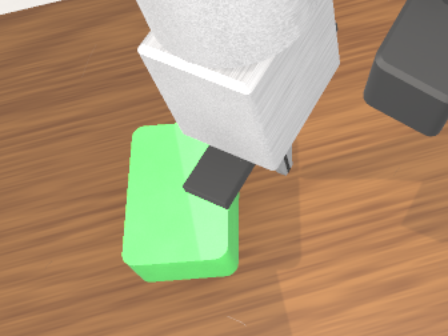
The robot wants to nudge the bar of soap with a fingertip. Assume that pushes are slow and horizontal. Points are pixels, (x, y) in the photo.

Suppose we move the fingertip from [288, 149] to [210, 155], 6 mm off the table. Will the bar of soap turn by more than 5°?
Yes

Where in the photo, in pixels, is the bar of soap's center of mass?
[184, 200]
